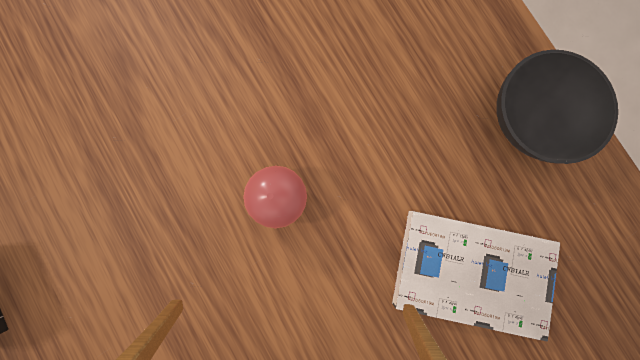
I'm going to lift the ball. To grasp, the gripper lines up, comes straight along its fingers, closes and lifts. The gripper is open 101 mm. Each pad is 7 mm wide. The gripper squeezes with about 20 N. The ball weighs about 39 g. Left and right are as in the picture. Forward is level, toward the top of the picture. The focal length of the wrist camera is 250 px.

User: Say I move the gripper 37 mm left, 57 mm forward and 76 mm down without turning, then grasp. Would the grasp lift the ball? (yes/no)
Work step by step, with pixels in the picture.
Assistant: Open fingertips: (190, 187) and (320, 190)
Their height above the table: 32 mm
Way in: clear.
The fingers overlap it by 19 mm from their tips.
Width at the pads: 46 mm
Once gripped, the pads press on it about 15° from head-on.
Weight: about 39 g
Center of mass: (276, 196)
The pads can hold that.
Answer: yes
